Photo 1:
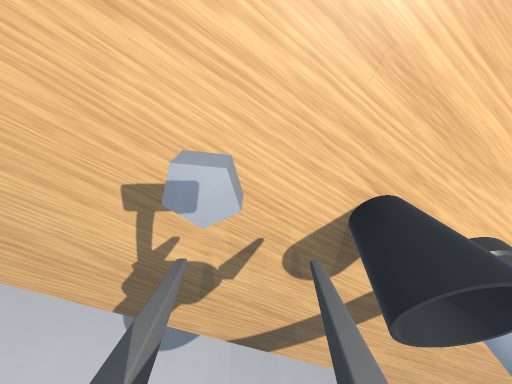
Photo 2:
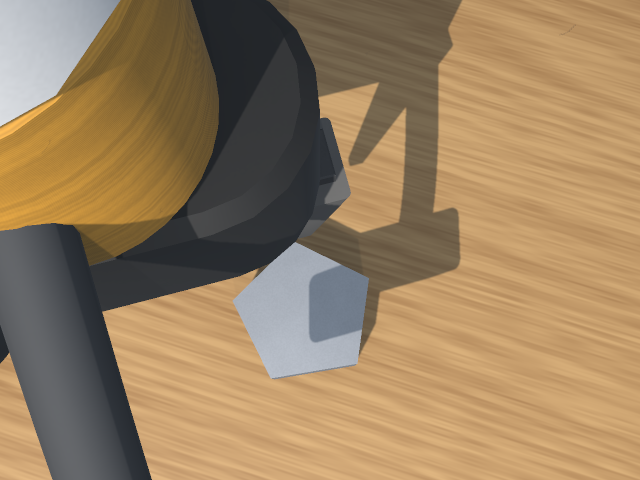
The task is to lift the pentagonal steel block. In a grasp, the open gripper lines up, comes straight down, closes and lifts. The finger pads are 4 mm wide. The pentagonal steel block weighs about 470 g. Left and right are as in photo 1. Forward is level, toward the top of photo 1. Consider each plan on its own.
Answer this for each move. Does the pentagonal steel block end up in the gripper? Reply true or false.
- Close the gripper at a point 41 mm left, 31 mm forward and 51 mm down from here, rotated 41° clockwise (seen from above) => true
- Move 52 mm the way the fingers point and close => false
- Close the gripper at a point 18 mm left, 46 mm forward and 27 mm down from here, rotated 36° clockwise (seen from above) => false
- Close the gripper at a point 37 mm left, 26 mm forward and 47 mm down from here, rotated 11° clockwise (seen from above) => true
